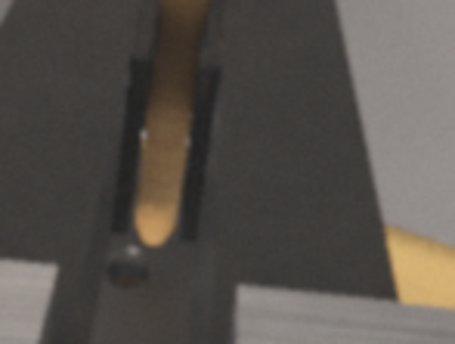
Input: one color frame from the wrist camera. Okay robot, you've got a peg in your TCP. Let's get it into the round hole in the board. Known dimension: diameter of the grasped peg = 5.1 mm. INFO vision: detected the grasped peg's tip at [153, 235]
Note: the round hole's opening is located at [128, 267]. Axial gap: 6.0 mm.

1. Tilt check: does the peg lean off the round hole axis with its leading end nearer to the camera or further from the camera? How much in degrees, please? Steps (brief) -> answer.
If it were straight, the peg would be seen about 35° from end-on
It's seen about 38° from end-on
Its tail end leans 38 - 35 = 3° further from the camera, so its leading end points nearer to the camera
=> 3° nearer

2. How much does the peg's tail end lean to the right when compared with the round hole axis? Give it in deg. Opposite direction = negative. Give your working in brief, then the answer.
Leading end at [153, 235]
30 mm back along its center line: [175, 71]
If it were straight, that would be at [161, 77]
The difference has a component of 13.6 px to the right
At about 8.92 px/mm, that's 13.6 / 8.92 = 1.5 mm
Its tail end leans asin(1.5 / 30) = 3° that way, so its leading end points to the left
=> 3

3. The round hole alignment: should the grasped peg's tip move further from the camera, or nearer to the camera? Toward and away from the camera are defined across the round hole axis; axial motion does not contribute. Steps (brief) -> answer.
Leading end at [153, 235], round hole at [128, 267]
Gap along the axis ≈ 6.0 mm
Pushed straight in, it lands at [152, 262]
Its miss has a component of 5.6 px further from the camera
Scale that way ≈ 6.35 px/mm
Offset = 5.6 / 6.35 = 0.9 mm
=> nearer
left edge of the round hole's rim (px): [108, 267]
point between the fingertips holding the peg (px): [177, 49]
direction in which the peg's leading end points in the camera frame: [-0.16, 0.74, 0.65]
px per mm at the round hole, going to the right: 7.6
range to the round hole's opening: 15.4 cm
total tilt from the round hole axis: 4°
